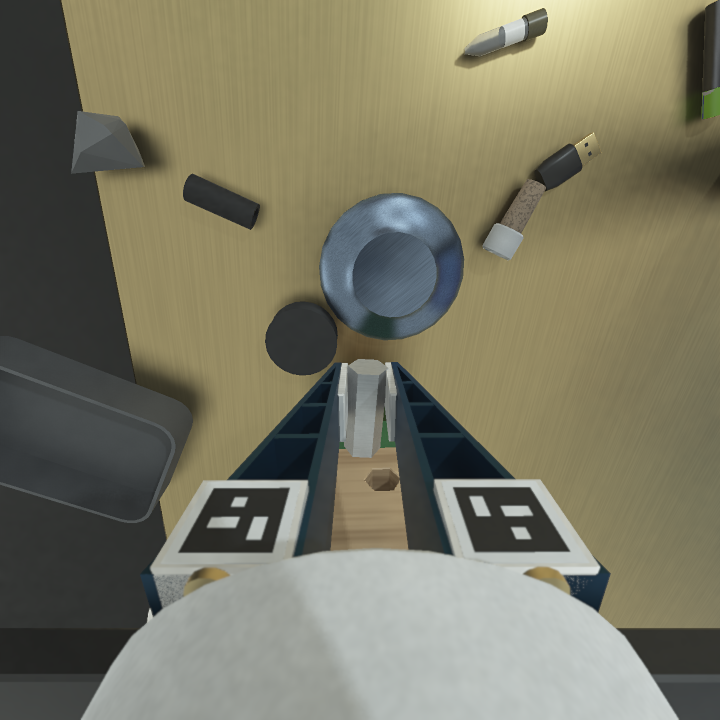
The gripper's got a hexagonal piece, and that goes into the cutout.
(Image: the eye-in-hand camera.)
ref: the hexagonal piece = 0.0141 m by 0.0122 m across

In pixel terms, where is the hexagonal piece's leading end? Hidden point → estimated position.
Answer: (362, 447)
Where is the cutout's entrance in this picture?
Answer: (382, 478)
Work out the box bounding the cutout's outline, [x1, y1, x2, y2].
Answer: [365, 468, 399, 490]
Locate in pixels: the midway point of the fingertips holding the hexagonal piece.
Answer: (366, 383)
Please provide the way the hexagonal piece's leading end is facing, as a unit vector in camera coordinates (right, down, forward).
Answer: [-0.06, 0.91, 0.42]
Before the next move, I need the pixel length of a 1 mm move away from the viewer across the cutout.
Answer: 1.5
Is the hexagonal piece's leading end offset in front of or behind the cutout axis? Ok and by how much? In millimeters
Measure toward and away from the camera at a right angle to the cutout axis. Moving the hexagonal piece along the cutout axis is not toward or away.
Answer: in front, 14.9 mm
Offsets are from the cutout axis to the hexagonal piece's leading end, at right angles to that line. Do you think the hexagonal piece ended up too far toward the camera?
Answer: Yes
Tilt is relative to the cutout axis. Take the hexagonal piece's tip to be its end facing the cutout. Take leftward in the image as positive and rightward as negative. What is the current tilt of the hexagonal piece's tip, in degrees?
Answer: 4°
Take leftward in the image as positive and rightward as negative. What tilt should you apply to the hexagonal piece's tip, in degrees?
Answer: -4°
